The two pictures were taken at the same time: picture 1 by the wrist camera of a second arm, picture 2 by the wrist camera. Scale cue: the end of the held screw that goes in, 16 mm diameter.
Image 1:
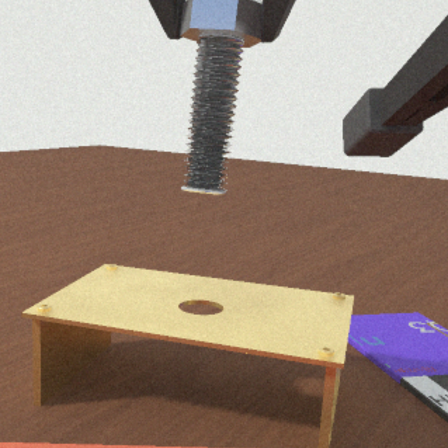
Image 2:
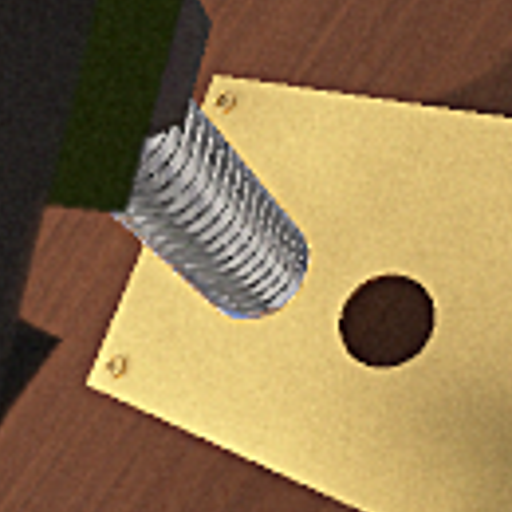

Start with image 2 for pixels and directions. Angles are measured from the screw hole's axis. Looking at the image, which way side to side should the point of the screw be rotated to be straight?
Right
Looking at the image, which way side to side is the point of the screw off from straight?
Left
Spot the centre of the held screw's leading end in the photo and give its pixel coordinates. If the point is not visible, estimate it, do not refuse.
(256, 269)
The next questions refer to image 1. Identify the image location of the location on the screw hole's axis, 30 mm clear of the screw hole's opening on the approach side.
(205, 225)
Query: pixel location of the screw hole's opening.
(201, 307)
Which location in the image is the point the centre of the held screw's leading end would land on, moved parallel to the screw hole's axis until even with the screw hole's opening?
(197, 310)
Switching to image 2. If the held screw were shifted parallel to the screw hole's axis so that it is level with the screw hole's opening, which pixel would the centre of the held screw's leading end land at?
(375, 343)
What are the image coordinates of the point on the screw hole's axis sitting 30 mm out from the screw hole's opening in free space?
(307, 267)
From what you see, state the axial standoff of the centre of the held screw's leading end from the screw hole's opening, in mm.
42.2 mm
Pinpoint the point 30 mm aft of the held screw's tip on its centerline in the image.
(154, 162)
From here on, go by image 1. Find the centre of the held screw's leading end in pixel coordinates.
(203, 192)
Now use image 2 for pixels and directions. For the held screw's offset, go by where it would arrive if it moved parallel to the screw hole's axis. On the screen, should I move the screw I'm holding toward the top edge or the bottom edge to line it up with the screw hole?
top
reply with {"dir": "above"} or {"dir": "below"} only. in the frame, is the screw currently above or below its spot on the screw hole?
{"dir": "below"}
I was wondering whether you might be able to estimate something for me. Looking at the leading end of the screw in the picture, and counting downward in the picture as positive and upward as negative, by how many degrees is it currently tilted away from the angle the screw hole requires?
+6°
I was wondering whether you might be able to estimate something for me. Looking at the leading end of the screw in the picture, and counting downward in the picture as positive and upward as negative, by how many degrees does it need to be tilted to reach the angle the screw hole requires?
-6°
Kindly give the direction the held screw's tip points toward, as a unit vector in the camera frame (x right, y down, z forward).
[0.55, 0.38, 0.74]
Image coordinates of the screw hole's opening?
(385, 320)
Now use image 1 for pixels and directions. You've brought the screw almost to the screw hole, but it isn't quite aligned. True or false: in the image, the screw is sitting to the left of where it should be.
True
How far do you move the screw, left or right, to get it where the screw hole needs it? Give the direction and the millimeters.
1.2 mm right
